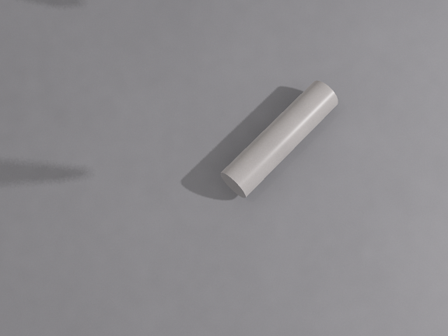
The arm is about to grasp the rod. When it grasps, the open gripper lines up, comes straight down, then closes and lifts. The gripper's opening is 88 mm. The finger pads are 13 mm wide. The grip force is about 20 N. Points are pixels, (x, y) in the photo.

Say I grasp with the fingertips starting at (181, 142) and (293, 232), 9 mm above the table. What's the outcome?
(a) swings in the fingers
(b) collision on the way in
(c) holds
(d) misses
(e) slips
c
